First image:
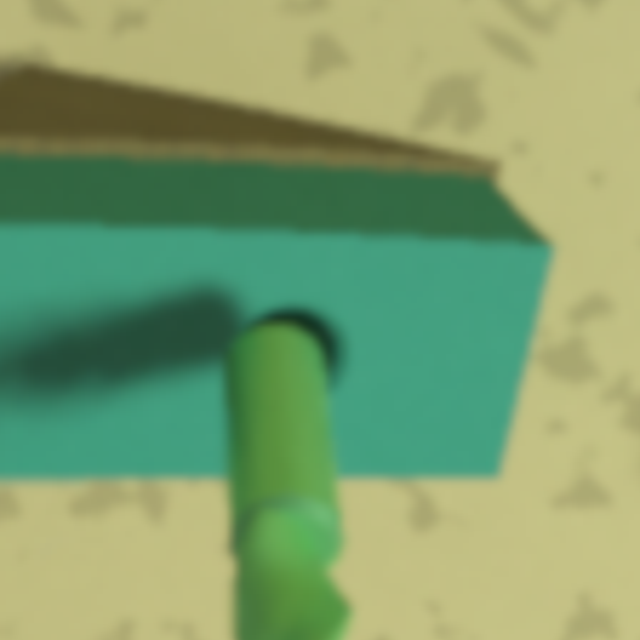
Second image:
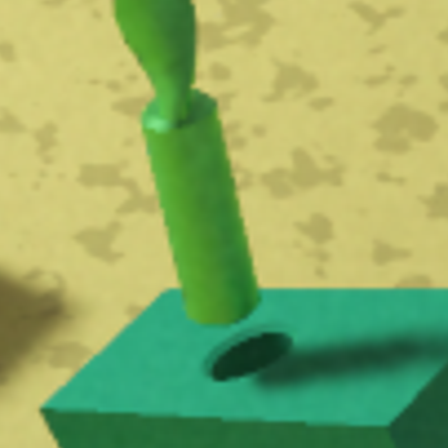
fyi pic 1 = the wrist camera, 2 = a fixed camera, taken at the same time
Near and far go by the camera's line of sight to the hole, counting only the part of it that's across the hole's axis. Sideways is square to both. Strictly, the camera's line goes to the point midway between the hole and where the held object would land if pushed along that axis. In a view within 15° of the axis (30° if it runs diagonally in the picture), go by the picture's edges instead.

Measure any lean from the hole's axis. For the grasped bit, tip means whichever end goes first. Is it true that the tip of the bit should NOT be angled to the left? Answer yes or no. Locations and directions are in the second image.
yes

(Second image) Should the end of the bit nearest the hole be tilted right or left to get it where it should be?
right

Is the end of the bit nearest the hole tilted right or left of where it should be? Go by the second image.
left

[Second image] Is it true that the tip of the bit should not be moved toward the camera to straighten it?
No

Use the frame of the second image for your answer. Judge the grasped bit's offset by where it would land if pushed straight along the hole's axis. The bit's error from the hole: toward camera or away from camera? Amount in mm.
Toward camera, 9 mm.

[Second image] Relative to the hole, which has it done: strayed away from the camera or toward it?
toward

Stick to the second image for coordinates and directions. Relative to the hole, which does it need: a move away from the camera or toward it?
away
